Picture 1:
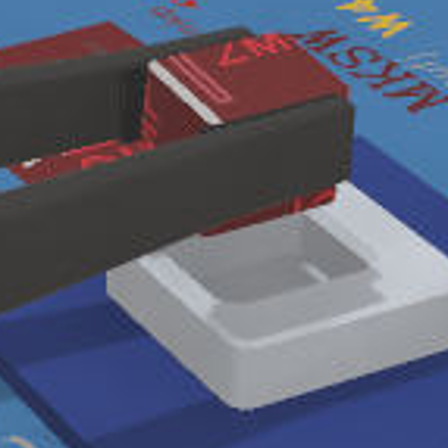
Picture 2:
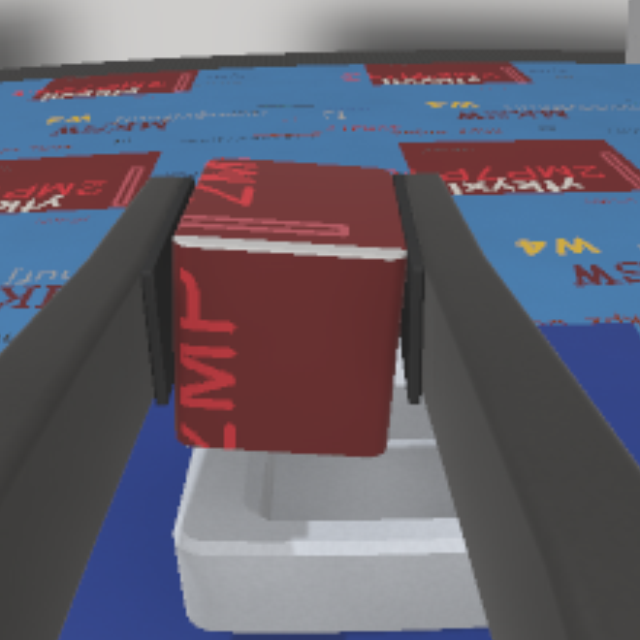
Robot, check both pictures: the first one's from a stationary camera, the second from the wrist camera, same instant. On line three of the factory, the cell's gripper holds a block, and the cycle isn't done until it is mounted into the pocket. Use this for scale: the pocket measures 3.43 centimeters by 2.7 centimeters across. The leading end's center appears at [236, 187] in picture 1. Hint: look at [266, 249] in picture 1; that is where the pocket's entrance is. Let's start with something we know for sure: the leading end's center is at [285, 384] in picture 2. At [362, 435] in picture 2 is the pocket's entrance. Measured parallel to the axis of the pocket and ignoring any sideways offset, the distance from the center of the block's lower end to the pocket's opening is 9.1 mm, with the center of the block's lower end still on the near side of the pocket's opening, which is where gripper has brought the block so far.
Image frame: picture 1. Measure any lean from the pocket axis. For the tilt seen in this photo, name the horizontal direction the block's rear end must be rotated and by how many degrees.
Left, 3°

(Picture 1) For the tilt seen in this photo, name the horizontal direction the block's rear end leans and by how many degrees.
Right, 3°

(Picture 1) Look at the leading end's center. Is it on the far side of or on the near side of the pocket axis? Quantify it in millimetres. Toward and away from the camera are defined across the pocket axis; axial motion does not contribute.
far side, 7.7 mm

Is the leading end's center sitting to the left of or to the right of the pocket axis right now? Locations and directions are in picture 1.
left

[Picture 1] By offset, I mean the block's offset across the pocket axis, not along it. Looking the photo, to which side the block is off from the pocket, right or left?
Left

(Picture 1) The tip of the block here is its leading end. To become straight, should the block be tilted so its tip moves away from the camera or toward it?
It should be tilted so its tip moves toward the camera.

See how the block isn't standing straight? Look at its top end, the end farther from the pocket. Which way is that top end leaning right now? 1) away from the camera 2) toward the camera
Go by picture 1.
2
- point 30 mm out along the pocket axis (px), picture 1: [275, 114]
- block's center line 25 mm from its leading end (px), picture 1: [248, 80]
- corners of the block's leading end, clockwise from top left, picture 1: [132, 173], [269, 137], [340, 202], [200, 240]
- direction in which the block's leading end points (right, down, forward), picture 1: [-0.09, 0.91, 0.40]
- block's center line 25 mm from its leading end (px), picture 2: [295, 208]
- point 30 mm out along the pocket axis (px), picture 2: [360, 234]
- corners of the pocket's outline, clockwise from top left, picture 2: [274, 376], [446, 373], [473, 507], [256, 511]
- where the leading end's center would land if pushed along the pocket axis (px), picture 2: [289, 441]
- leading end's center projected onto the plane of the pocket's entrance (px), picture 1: [233, 227]

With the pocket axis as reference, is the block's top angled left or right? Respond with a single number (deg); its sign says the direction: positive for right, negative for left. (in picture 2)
5

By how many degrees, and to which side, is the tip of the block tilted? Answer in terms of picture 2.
5° to the left
